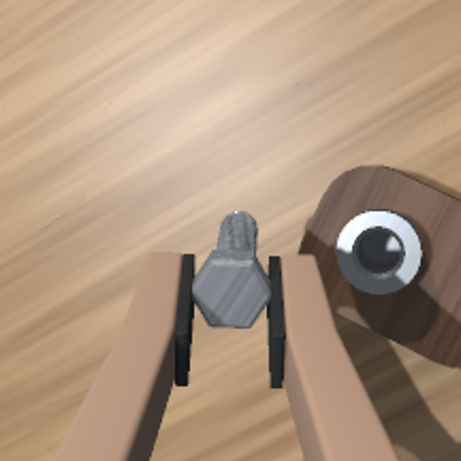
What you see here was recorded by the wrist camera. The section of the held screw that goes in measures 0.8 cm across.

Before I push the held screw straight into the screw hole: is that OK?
No. Swing the held screw's tail end 9° left and 14° up in the image, pivoting on its tip. Shift the held screw 28.3 mm right and 5.7 mm down in the image. Then guide it straight in.
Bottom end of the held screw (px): (239, 228)
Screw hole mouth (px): (378, 252)
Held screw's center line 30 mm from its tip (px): (232, 279)
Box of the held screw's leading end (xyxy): [221, 210, 257, 245]
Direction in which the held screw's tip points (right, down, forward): [0.05, -0.25, 0.97]
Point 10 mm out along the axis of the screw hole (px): (376, 257)
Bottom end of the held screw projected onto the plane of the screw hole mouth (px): (249, 224)
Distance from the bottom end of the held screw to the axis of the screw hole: 28.9 mm
